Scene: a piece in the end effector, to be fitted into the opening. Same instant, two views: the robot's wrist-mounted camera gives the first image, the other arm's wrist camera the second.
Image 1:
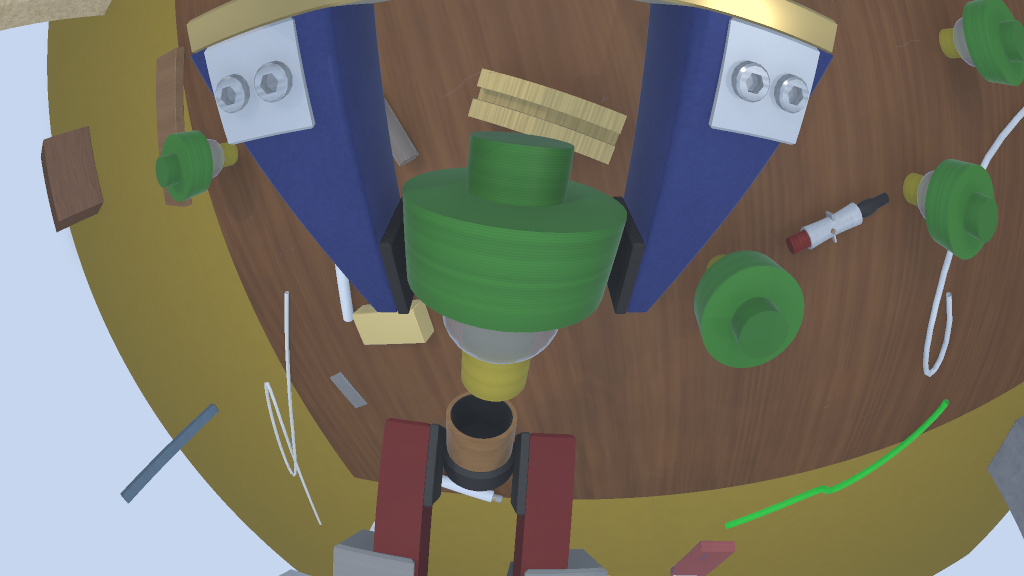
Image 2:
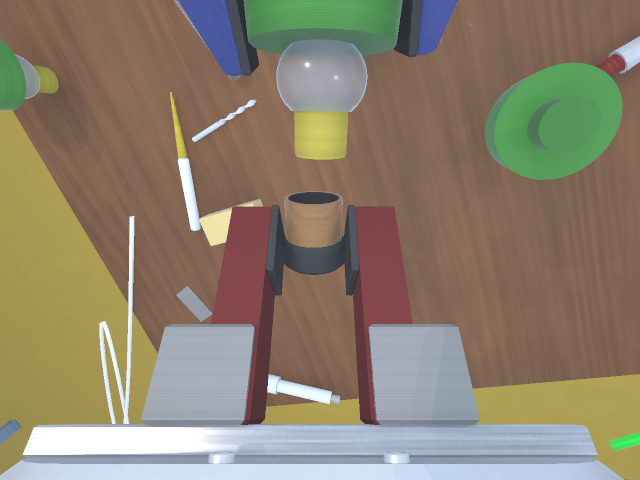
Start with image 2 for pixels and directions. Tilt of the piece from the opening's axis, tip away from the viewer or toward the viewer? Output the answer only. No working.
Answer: away
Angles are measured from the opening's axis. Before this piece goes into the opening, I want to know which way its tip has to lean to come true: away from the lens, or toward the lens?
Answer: Toward the lens
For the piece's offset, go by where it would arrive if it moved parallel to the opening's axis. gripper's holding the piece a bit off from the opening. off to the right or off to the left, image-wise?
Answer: to the right
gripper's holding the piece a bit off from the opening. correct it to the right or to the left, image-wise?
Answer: to the left
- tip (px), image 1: (493, 379)
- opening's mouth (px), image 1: (481, 414)
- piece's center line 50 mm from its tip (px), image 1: (517, 179)
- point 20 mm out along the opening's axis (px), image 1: (485, 359)
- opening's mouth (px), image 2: (313, 197)
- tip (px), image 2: (320, 155)
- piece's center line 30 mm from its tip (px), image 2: (322, 46)
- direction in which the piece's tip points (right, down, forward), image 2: [-0.02, 0.92, 0.40]
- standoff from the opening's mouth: 14 mm
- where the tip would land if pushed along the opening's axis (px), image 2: (320, 197)
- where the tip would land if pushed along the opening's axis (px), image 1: (490, 414)
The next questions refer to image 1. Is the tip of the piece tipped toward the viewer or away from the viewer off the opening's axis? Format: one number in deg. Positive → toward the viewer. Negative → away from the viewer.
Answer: -2
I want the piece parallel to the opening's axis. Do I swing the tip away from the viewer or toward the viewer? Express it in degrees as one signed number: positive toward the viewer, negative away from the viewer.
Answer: 2
